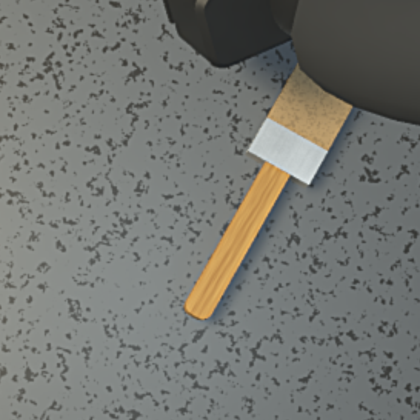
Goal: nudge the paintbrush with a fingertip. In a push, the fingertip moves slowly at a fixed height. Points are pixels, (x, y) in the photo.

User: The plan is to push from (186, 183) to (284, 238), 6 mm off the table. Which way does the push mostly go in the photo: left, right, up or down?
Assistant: right

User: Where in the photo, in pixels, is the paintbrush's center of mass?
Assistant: (275, 172)

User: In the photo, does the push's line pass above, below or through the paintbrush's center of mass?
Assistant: Below it

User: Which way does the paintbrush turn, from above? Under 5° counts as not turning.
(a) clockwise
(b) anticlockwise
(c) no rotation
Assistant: b
